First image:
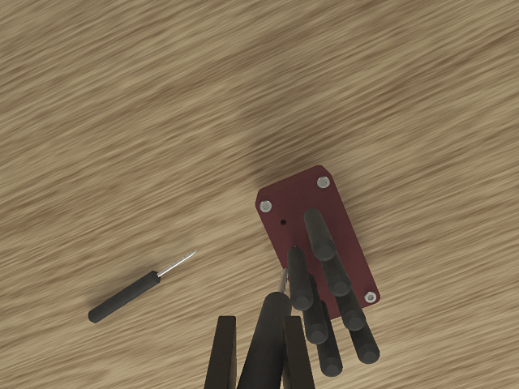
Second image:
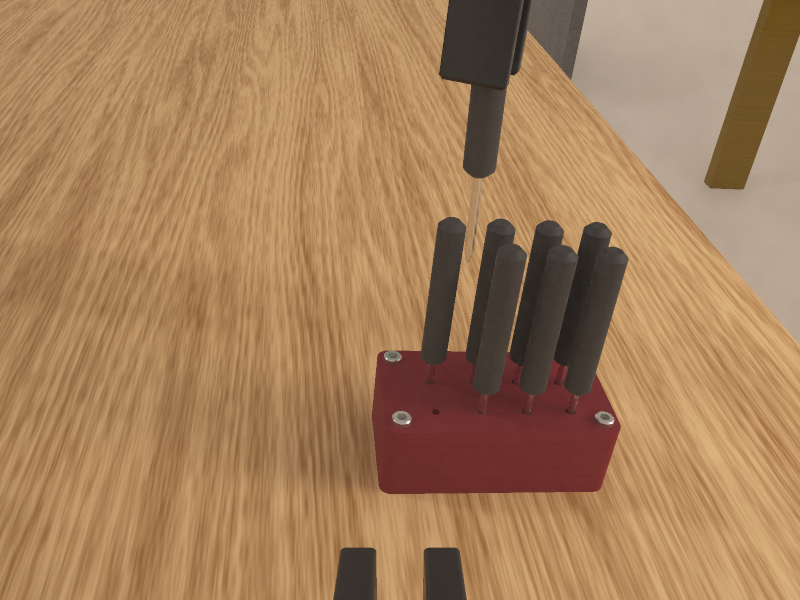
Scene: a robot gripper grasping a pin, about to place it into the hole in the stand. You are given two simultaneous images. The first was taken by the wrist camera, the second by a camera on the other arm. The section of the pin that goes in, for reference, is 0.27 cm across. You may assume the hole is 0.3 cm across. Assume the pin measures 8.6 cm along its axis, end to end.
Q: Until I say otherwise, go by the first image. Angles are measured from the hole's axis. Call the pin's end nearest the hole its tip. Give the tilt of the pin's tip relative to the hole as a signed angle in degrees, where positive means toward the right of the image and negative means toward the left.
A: +6.0°
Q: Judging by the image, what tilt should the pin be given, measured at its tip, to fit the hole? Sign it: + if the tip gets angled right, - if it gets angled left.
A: -6.0°
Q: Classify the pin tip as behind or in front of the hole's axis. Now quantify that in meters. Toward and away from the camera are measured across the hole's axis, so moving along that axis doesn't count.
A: 0.0027 m behind
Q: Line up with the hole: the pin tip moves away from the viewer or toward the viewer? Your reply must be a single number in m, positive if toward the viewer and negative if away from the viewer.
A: 0.0027
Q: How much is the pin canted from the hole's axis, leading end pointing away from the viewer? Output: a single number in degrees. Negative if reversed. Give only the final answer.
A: 1.2
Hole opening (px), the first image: (283, 222)
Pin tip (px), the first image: (286, 268)
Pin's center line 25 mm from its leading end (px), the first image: (280, 295)
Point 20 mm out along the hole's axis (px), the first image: (284, 233)
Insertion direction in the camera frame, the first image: [0.04, -0.19, 0.98]
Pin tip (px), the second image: (467, 263)
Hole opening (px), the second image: (435, 411)
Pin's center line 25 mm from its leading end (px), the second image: (476, 190)
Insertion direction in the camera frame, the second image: [-0.09, 0.83, 0.55]
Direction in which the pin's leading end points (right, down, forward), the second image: [-0.04, 0.78, 0.63]
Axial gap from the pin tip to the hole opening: 0.0593 m
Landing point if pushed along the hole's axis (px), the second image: (443, 413)
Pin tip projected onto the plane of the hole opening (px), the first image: (283, 227)
